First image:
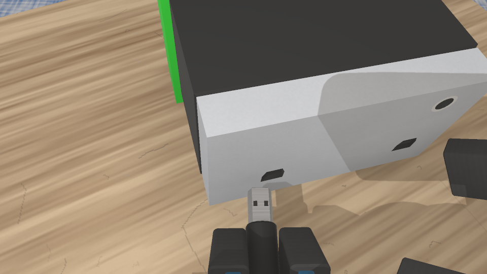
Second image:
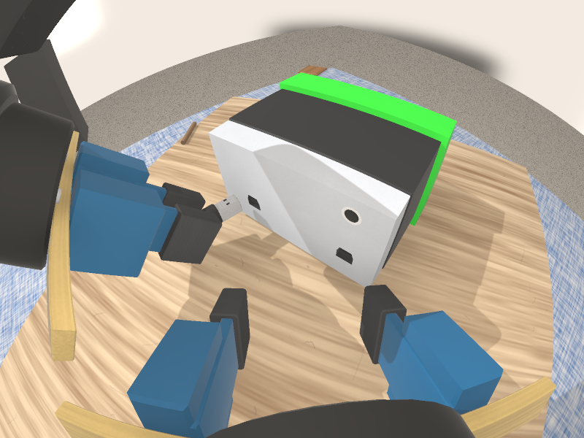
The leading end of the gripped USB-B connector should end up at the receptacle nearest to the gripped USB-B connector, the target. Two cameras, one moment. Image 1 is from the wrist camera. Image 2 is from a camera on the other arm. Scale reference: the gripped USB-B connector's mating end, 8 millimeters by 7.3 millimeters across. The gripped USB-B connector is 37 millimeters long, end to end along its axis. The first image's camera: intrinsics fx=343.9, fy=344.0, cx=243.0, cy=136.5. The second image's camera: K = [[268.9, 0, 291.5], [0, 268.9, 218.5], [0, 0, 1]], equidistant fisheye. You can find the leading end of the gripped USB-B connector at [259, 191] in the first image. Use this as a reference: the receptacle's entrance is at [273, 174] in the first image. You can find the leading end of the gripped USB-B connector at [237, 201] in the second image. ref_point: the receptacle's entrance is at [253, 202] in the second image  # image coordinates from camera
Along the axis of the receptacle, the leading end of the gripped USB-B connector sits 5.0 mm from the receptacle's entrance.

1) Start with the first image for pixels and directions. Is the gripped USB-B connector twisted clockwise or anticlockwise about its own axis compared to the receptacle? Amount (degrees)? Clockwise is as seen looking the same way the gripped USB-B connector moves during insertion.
3° anticlockwise
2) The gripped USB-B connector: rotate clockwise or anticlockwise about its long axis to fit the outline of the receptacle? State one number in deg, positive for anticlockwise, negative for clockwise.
-3
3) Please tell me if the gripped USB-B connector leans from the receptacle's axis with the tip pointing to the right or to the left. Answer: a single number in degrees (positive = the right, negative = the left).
14
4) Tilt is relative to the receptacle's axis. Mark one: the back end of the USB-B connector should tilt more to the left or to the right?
right
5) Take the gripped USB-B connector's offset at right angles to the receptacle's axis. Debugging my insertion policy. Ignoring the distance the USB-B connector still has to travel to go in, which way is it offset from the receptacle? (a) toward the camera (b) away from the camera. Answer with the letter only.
a
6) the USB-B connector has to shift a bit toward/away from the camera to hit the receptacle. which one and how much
away, 2 mm
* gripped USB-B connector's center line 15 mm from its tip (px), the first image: [261, 235]
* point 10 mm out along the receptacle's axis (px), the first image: [282, 200]
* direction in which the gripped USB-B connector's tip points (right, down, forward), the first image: [-0.02, -0.86, 0.52]
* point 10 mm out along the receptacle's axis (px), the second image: [240, 214]
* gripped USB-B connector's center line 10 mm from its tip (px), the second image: [221, 211]
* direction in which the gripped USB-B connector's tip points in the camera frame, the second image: [0.80, -0.49, 0.35]
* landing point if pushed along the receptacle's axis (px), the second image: [244, 196]
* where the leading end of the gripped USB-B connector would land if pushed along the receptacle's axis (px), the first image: [255, 178]
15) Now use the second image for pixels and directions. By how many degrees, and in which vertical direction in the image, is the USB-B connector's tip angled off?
12° down
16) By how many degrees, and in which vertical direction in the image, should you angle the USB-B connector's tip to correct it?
12° up
